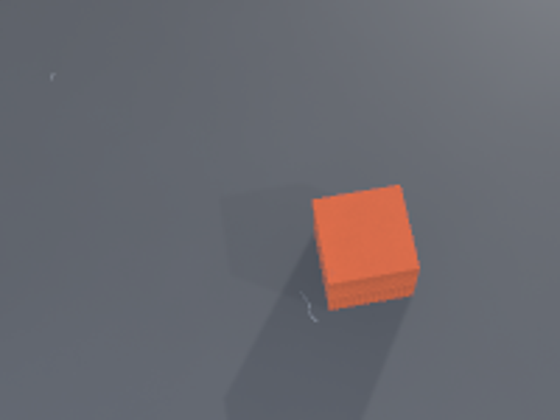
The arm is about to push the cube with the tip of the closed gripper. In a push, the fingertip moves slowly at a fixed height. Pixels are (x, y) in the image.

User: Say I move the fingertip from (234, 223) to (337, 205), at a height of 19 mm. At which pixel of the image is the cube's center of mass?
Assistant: (363, 248)

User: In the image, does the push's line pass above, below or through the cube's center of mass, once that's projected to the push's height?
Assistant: Above it

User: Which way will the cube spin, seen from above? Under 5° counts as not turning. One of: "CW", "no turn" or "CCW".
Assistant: CW
